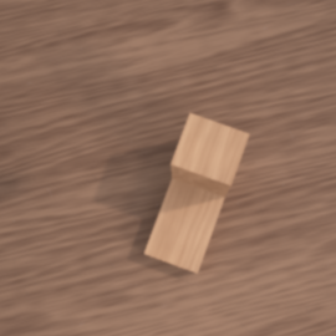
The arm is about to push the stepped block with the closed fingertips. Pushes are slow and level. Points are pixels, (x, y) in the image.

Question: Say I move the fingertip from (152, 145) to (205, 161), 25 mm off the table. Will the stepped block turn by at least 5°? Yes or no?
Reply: Yes
